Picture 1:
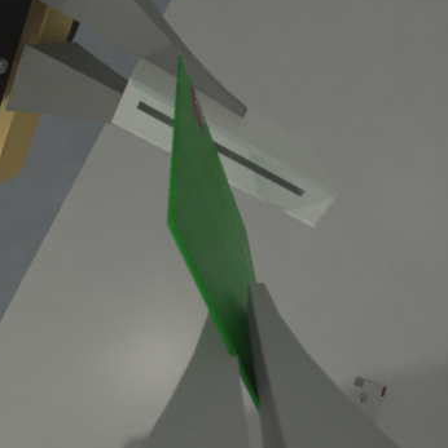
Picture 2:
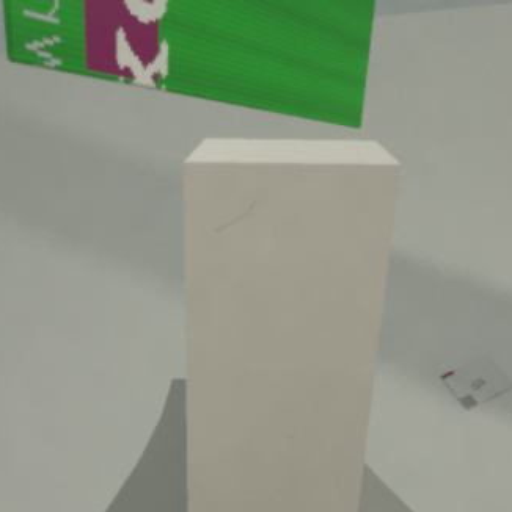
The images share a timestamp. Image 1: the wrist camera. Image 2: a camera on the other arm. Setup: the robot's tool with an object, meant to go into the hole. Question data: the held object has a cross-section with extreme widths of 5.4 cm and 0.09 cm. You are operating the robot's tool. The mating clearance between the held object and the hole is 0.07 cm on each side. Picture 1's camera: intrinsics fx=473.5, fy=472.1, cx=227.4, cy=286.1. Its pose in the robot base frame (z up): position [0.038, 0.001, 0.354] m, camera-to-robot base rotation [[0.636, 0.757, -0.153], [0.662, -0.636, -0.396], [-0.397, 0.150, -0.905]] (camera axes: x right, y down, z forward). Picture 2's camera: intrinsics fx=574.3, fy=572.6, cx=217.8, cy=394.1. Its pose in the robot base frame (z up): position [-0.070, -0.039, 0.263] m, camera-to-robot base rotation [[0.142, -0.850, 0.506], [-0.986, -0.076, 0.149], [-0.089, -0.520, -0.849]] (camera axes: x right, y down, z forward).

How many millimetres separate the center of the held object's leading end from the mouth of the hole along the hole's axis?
3.9 mm

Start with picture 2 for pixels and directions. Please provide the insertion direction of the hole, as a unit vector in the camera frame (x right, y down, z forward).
[-0.01, 0.92, 0.38]

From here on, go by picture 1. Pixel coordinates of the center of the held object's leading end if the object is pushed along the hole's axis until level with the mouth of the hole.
(215, 148)

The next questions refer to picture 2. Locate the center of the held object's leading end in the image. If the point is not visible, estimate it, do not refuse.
(241, 106)

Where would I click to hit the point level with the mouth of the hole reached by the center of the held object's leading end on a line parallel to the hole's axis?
(240, 146)

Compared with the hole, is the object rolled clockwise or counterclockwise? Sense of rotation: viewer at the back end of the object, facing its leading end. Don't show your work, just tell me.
clockwise

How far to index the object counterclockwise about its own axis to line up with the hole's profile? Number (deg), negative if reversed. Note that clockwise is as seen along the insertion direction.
41.3

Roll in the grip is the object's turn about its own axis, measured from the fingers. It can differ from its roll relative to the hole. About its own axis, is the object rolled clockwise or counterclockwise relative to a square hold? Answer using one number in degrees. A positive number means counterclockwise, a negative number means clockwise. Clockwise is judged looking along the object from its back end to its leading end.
19.7

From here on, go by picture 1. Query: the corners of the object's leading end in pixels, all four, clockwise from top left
(180, 61), (183, 60), (244, 226), (241, 226)

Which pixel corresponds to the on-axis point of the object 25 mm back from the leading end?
(221, 191)

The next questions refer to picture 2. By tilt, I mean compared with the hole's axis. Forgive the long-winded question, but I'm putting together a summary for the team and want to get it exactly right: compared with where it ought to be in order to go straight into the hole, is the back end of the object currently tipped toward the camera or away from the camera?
Away

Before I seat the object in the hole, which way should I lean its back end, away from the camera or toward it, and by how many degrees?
Toward the camera, by 1.8 degrees.

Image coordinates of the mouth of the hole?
(234, 146)

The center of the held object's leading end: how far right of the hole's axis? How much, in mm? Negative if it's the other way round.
0.7

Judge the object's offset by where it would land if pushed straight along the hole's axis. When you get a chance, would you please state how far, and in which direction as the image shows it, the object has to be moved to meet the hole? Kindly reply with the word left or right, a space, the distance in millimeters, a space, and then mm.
left 0.7 mm

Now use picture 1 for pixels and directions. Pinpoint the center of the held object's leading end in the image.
(216, 152)

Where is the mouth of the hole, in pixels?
(226, 152)

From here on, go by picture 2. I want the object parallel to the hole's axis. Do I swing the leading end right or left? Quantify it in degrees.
1.5° right

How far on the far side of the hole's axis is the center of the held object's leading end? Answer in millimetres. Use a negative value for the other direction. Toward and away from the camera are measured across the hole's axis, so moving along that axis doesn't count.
-3.2

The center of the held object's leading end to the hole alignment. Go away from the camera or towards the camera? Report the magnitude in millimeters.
3.2 mm away
